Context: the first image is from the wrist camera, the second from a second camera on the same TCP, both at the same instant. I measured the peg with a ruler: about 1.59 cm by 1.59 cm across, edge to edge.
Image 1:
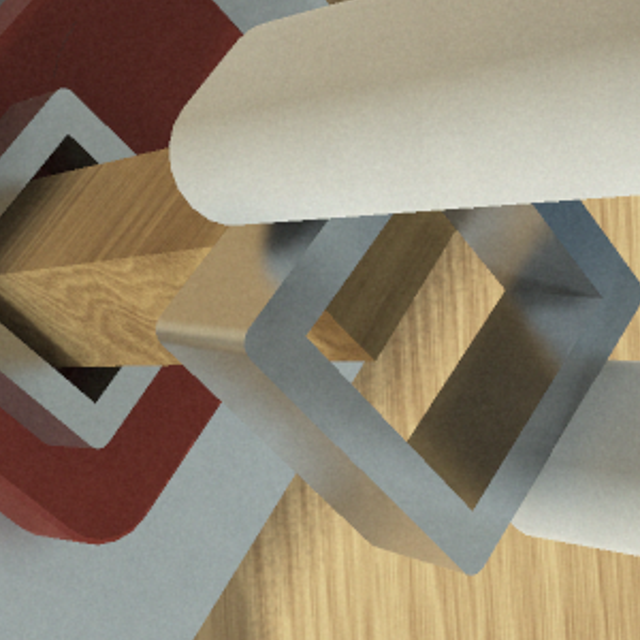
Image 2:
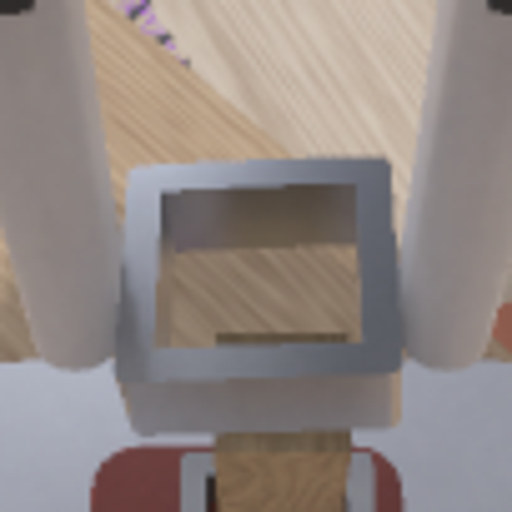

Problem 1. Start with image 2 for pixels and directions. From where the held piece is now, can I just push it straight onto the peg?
No. Swing the held piece's back end 4 deg to the right and 5 deg toward the viewer, pivoting on its leading end. Move the held piece 6.8 mm toward the viewer. Then guide it straight on.
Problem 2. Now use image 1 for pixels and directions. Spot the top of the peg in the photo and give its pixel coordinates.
[363, 233]
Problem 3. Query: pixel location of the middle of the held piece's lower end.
[372, 305]
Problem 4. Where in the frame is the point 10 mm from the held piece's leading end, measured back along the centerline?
[451, 313]
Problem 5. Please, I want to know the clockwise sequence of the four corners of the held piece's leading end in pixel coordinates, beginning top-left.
[364, 47], [549, 285], [379, 553], [145, 331]
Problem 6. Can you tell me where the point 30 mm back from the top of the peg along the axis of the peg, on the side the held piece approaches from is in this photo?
[621, 200]
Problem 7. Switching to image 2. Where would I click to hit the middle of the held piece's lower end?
[265, 322]
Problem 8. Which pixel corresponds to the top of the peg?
[282, 391]
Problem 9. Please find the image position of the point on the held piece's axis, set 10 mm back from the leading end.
[259, 272]
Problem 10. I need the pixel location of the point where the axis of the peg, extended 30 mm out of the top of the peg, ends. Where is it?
[286, 255]
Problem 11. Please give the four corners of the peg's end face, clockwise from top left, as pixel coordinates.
[215, 332], [348, 332], [351, 452], [213, 452]
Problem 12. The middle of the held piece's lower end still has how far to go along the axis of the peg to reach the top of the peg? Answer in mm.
4.5 mm
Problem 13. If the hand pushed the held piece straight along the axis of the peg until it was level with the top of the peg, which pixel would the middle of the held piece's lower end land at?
[265, 340]
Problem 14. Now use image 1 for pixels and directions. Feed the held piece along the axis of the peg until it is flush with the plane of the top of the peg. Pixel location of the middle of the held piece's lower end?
[339, 307]
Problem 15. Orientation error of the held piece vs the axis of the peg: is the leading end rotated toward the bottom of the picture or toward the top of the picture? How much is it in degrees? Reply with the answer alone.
Up, 6 deg
